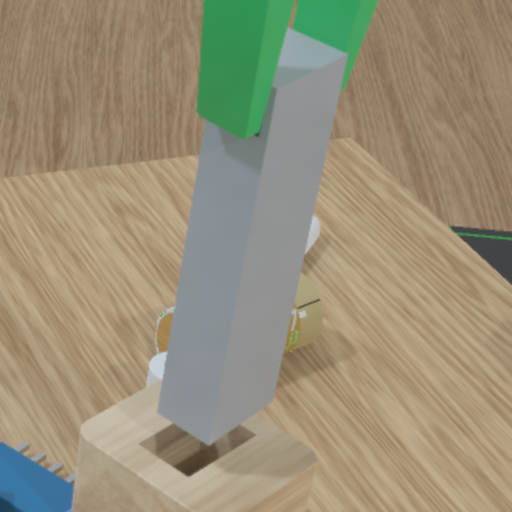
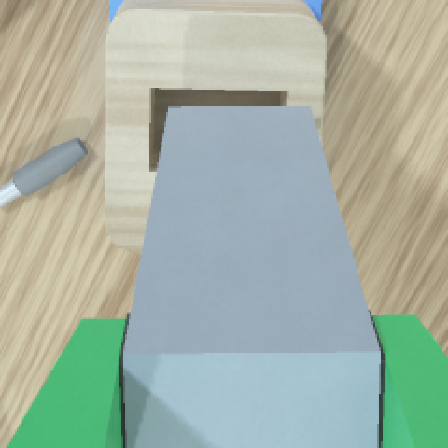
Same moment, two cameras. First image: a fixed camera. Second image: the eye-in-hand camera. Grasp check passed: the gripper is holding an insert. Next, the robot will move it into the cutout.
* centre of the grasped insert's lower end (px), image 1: (215, 407)
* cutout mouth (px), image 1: (197, 439)
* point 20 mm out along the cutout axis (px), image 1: (205, 390)
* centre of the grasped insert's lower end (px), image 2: (239, 149)
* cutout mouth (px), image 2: (218, 132)
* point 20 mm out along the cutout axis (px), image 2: (218, 153)
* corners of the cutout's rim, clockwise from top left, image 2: (150, 87), (288, 91), (284, 175), (148, 171)
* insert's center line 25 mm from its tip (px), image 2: (240, 182)
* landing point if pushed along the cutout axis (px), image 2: (238, 137)
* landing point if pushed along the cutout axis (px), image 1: (210, 434)

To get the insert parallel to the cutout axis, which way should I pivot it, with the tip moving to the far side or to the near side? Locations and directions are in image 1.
near side

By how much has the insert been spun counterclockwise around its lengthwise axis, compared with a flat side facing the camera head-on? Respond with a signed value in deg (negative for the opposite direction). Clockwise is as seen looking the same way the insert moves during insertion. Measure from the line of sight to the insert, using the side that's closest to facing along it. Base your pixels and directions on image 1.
-31

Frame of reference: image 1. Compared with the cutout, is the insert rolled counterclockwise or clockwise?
counterclockwise

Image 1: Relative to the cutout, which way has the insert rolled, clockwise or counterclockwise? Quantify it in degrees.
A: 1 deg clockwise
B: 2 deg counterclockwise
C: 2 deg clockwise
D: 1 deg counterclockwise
B

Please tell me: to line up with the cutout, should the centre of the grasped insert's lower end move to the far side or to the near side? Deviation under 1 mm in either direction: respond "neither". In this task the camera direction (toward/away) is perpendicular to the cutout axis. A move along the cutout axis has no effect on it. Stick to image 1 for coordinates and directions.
near side

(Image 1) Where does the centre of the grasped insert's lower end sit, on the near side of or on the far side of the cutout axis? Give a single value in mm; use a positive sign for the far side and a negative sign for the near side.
4

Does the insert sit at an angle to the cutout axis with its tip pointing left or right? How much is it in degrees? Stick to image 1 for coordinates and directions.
1 deg left

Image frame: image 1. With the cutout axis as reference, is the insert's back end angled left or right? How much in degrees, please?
1 deg right
